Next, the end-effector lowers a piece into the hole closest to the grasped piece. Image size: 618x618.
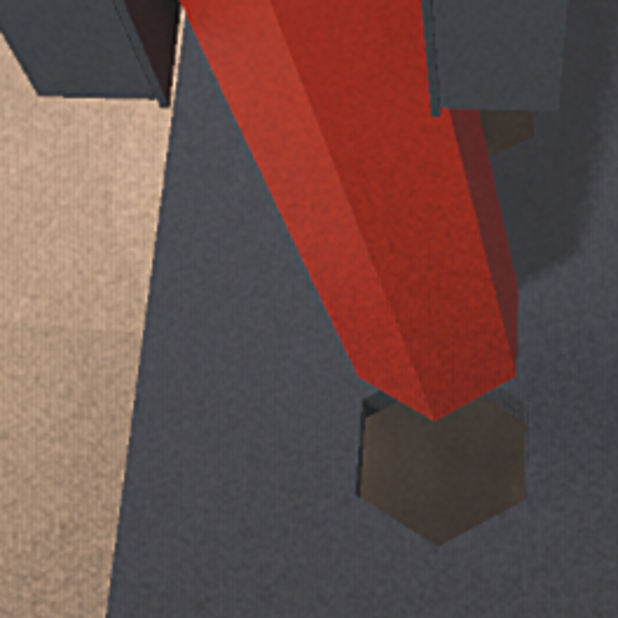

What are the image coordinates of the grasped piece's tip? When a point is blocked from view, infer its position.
[440, 336]
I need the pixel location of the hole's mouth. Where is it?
[442, 449]
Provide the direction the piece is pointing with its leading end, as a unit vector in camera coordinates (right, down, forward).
[0.09, 0.50, 0.86]
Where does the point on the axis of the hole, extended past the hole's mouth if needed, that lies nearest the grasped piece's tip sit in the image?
[437, 386]
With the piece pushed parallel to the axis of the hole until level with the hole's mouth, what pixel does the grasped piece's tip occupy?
[444, 403]
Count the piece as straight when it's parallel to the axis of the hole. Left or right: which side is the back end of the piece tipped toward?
Left
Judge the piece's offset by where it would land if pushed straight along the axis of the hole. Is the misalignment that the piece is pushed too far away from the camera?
Yes
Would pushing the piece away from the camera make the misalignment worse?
Yes
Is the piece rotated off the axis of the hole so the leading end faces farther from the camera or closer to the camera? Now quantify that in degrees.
closer, 1°
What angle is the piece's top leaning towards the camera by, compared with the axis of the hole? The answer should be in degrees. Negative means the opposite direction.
-1
